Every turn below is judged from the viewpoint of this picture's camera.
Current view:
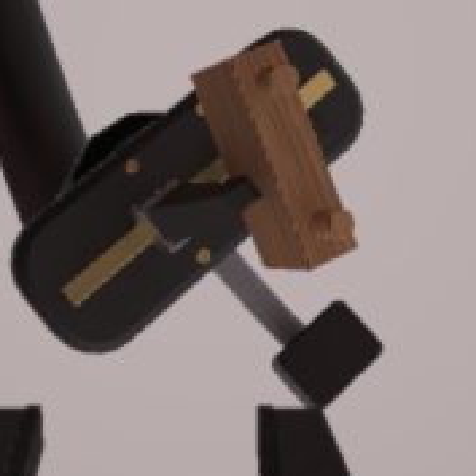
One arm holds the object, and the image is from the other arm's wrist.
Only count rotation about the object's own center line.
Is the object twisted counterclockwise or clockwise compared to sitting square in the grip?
clockwise
